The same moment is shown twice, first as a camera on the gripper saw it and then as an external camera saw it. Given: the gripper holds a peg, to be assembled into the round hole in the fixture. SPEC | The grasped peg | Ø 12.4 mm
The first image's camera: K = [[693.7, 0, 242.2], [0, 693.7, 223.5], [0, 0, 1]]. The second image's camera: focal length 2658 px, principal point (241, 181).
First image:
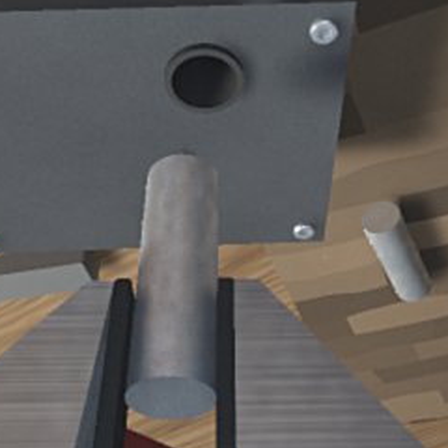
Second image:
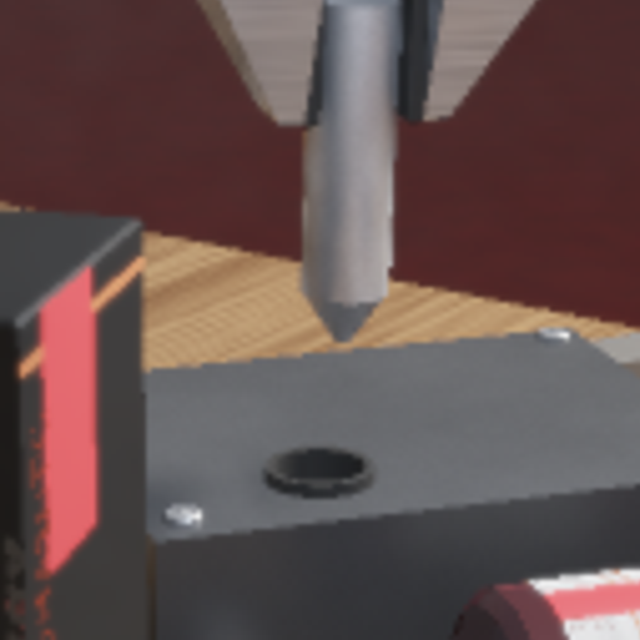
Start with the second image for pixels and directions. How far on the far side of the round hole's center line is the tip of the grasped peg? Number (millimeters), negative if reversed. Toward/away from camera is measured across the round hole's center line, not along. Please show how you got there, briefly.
The second image: tip at (342, 339), round hole at (319, 465)
The first image: tip at (185, 152), round hole at (204, 82)
Let g be the gap along the axis, d the offset away from the second image's camera, and s the offset to the right in the second image
s ≈ 3.1 mm
In the second image it looks 17.7 mm out along the axis: 0.93 g + 0.36 d = 17.7
In the first image it looks 12.3 mm out along the axis: 0.61 g + 0.75 d - 0.23 s = 12.3
Solving: g = 18.0 mm, d = 2.7 mm
Answer: 2.7

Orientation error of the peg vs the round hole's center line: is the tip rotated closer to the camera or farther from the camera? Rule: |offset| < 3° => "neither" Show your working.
If it were straight, the peg would be seen about 72° from end-on
It's seen about 71° from end-on
Its back end leans 72 - 71 = 1° closer to the camera, so its tip points farther from the camera
Answer: neither

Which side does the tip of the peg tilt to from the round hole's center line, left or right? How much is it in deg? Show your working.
Tip at (342, 339)
30 mm back along its center line: (350, 135)
If it were straight, that would be at (343, 134)
The difference has a component of 7.2 px right
At about 7.21 px/mm, that's 7.2 / 7.21 = 1.0 mm
Its back end leans asin(1.0 / 30) = 2° that way, so its tip points left
Answer: Left, 2°

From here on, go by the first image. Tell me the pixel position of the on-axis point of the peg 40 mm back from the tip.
(174, 339)

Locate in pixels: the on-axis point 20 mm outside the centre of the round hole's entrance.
(205, 153)

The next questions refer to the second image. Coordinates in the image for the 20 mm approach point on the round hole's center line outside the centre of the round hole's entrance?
(320, 331)

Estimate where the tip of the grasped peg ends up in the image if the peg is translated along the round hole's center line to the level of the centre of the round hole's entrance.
(341, 458)

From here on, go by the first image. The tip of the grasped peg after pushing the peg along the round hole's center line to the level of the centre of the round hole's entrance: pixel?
(185, 89)

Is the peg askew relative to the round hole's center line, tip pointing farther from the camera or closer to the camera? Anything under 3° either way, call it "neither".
neither
